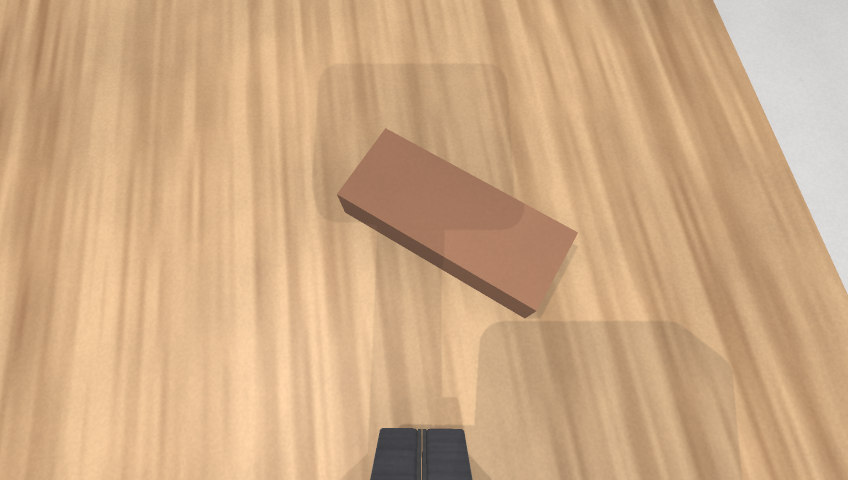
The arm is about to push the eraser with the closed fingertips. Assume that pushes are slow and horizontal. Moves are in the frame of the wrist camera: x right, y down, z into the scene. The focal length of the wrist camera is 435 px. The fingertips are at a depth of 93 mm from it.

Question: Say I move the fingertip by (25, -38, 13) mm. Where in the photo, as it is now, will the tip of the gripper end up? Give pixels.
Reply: (522, 269)

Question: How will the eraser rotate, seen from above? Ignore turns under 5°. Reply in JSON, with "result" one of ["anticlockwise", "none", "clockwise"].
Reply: {"result": "anticlockwise"}
